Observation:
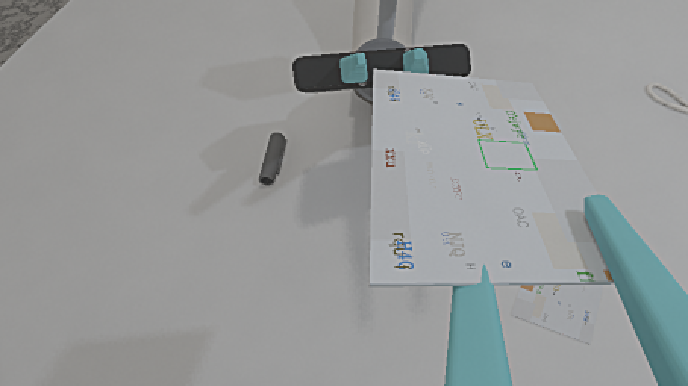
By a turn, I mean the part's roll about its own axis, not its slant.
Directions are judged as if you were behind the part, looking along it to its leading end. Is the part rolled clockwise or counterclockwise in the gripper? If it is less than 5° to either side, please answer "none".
Clockwise
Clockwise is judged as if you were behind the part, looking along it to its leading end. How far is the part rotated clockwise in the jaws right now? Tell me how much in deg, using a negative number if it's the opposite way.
15
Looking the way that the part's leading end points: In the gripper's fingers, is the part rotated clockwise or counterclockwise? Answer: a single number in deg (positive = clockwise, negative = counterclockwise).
15
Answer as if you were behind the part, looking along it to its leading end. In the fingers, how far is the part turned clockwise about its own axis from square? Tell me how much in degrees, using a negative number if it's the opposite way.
15
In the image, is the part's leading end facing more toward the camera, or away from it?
Away
